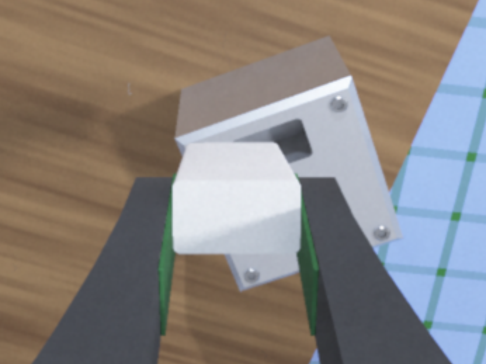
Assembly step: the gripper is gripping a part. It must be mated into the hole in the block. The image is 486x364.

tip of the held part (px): (232, 169)
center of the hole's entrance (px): (272, 148)
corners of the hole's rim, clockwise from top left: (230, 141), (300, 117), (314, 155), (245, 178)
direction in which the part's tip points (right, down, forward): [0.00, -0.14, 0.99]
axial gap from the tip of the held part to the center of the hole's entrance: 43.1 mm
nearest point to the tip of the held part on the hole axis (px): (285, 222)
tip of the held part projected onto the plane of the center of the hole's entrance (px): (229, 103)
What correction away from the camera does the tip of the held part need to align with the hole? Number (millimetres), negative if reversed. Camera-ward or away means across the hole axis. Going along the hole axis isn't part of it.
14.1
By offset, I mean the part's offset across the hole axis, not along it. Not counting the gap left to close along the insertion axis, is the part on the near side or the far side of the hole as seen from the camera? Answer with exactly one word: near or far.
near
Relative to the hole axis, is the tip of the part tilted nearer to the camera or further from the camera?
further
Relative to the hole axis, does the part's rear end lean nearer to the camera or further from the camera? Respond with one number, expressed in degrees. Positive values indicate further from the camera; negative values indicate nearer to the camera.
-14.8
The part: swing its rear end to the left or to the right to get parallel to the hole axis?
left
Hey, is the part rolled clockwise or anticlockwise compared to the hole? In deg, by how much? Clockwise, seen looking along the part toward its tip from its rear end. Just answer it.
20.5 degrees clockwise
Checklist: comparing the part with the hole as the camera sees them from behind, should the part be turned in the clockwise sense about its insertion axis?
No
